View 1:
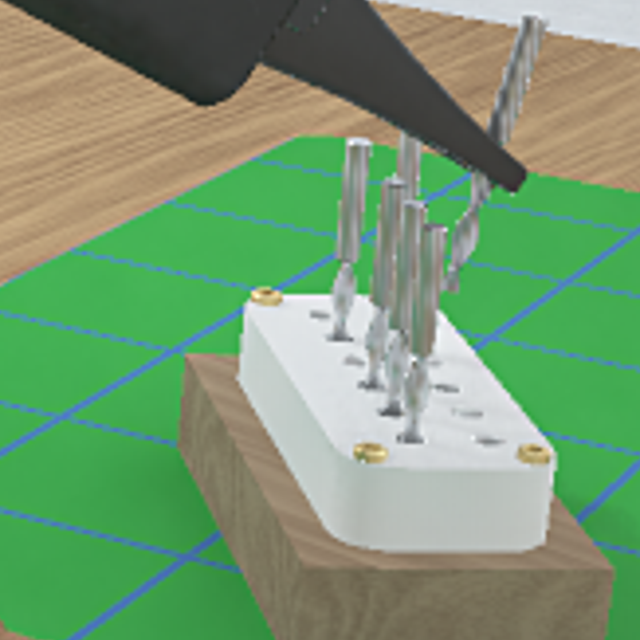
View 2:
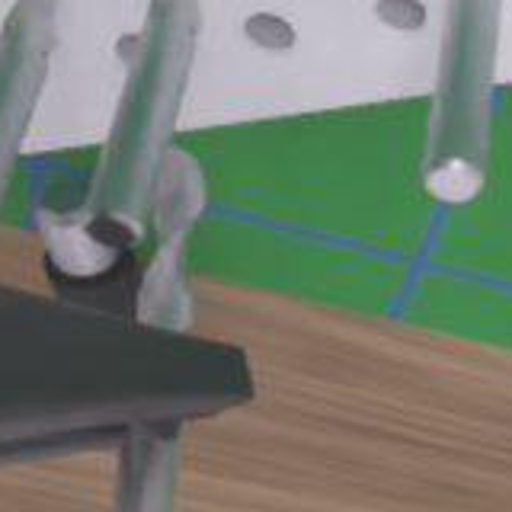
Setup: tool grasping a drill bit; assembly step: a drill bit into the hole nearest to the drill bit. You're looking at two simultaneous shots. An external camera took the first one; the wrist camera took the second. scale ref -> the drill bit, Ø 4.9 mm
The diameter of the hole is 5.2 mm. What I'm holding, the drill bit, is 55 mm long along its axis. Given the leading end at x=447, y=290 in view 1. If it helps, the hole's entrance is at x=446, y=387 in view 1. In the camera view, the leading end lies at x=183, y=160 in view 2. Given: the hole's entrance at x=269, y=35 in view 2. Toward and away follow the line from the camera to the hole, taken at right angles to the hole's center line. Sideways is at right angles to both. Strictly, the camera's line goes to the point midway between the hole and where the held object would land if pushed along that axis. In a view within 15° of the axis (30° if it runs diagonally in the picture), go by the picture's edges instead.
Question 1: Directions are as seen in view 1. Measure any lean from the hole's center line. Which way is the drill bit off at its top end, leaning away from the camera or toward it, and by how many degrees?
Away from the camera, 3°

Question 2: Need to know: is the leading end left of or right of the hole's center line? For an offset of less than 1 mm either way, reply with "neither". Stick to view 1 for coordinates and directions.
Left

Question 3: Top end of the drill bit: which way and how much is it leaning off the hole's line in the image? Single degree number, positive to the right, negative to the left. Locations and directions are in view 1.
11°

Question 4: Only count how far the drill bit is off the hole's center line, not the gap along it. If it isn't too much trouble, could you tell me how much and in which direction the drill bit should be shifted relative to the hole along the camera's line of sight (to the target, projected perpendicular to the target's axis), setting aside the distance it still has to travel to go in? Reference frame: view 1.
5 mm away from the camera
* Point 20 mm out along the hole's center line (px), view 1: x=458, y=289
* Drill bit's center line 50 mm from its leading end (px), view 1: x=528, y=41
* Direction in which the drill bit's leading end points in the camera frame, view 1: [-0.25, 0.91, 0.34]
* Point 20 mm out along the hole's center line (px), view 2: x=237, y=168
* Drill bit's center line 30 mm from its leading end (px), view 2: x=150, y=440
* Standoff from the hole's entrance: 21 mm
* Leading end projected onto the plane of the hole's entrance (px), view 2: x=222, y=17
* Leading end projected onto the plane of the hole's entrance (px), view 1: x=435, y=393
